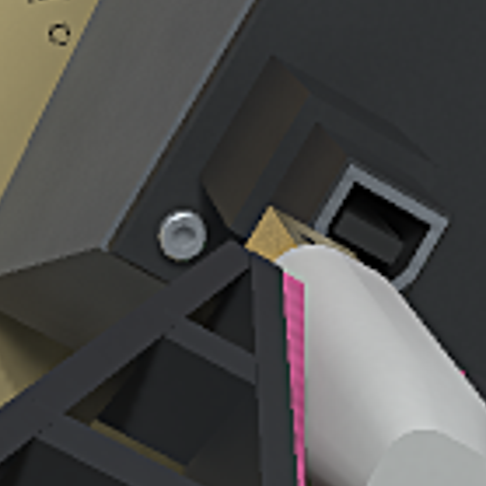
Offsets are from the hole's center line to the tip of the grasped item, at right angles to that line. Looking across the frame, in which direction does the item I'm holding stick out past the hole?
To the left.
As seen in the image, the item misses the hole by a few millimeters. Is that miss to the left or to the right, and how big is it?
To the left, 11 mm
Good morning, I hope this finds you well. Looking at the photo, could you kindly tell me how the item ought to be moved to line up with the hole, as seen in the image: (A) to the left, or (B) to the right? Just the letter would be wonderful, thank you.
B
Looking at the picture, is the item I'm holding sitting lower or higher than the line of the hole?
higher
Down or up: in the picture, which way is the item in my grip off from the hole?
up
